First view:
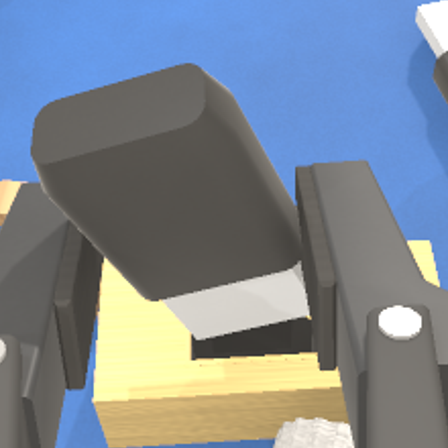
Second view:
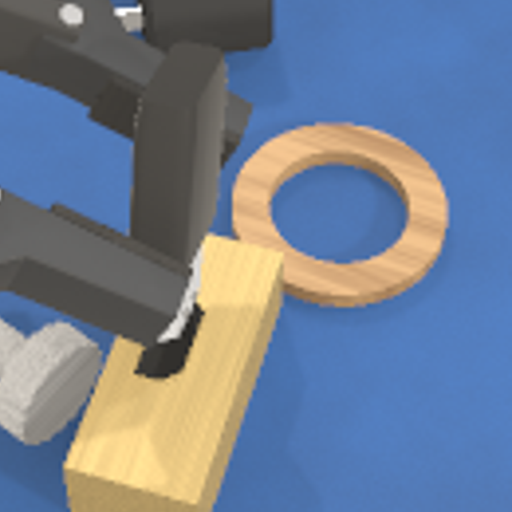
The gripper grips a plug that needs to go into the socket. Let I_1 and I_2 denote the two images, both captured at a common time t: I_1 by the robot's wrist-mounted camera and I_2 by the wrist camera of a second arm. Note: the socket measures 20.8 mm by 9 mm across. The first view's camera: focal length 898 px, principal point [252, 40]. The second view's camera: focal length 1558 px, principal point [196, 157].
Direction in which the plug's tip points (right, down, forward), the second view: [-0.06, 0.83, 0.55]
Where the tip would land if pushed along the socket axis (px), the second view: [169, 339]
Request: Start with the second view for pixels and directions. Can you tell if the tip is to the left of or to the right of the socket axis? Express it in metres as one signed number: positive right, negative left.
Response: -0.0006
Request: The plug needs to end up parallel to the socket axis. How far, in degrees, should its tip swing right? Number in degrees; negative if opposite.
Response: 5
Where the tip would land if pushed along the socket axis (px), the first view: [256, 332]
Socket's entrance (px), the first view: [252, 331]
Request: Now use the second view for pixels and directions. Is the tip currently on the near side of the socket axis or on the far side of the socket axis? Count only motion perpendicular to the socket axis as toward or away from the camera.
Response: Near side
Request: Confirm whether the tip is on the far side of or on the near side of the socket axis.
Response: Near side
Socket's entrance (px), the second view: [172, 336]
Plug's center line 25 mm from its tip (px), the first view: [200, 226]
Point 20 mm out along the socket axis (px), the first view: [250, 270]
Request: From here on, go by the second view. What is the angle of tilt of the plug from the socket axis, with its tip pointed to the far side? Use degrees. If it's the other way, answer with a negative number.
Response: -17
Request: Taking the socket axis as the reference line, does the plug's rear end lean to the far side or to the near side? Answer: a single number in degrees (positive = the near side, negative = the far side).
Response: -17
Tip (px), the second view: [168, 310]
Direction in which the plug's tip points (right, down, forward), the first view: [0.32, 0.63, 0.70]
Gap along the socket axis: 0.0103 m
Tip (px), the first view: [256, 302]
